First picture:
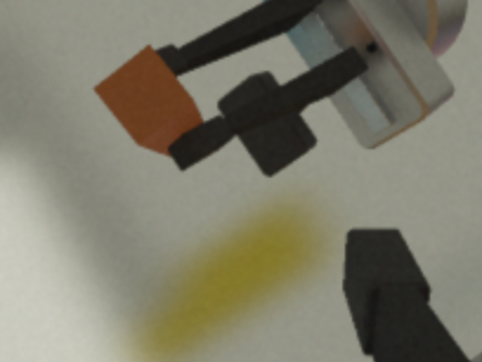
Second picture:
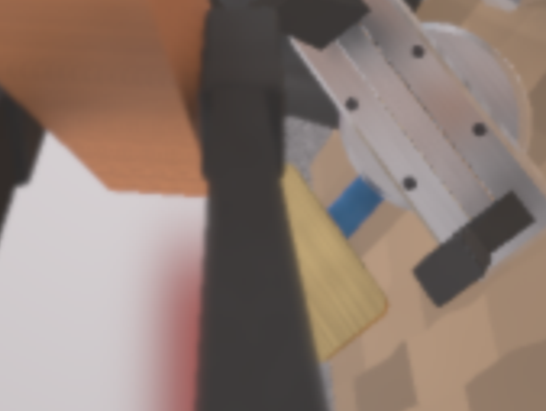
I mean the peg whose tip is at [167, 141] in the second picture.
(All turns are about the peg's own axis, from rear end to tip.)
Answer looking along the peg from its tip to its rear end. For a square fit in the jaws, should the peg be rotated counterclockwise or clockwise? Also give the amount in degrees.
Clockwise, 4.9 degrees
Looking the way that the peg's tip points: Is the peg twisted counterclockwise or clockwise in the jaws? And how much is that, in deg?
Clockwise, 4.9 degrees
